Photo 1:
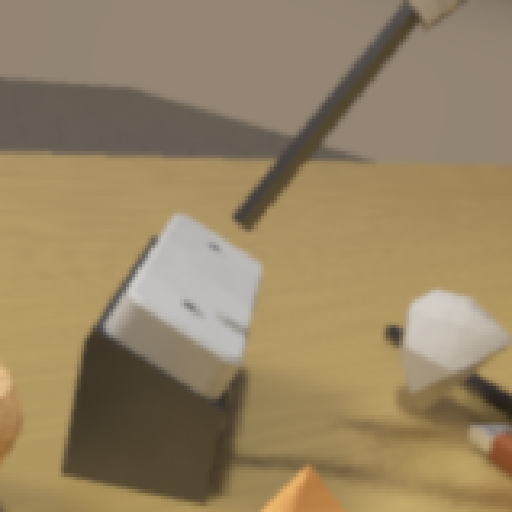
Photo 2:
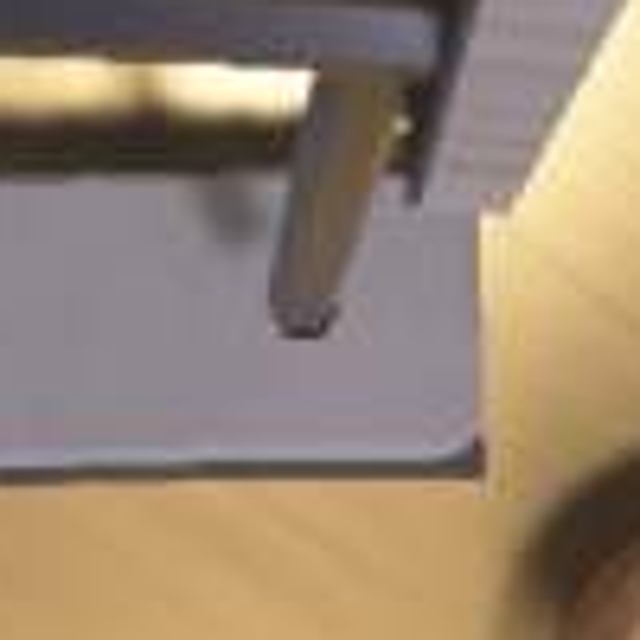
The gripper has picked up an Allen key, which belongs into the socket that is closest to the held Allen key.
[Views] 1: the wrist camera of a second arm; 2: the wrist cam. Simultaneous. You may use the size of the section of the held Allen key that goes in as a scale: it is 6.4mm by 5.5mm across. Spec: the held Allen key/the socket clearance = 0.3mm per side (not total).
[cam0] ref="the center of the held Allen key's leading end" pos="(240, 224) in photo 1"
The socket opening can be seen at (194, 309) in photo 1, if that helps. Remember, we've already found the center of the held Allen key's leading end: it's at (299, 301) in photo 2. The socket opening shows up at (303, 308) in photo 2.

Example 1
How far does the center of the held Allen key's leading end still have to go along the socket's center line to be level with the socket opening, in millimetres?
21.8 mm

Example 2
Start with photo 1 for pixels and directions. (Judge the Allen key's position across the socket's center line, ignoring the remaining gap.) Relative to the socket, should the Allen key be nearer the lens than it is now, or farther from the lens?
Nearer

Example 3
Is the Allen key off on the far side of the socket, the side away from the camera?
Yes

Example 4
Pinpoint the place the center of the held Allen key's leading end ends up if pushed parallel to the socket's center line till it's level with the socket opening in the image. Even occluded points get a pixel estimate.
(189, 302)

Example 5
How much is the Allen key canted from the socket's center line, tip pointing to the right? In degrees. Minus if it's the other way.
-5

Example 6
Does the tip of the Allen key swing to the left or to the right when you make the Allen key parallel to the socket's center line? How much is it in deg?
right, 5 degrees

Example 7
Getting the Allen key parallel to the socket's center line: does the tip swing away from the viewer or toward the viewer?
away

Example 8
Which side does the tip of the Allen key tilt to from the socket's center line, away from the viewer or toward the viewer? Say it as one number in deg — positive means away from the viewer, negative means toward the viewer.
-3

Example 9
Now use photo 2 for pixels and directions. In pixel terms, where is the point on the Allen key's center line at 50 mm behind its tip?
(342, 152)

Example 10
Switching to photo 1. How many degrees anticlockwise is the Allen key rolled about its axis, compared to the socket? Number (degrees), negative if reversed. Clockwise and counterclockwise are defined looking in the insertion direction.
-5

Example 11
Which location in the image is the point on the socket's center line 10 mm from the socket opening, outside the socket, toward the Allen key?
(218, 273)

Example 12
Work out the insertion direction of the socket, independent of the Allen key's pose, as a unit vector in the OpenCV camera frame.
[-0.55, 0.83, 0.10]

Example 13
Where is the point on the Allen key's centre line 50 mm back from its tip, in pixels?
(378, 53)

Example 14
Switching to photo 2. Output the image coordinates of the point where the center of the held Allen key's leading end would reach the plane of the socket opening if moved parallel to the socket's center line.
(276, 326)

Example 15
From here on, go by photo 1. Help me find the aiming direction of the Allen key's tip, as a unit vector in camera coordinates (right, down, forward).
[-0.63, 0.78, 0.05]

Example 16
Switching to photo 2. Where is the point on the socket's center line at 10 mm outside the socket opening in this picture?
(315, 297)

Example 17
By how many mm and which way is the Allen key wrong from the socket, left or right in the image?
2.7 mm left
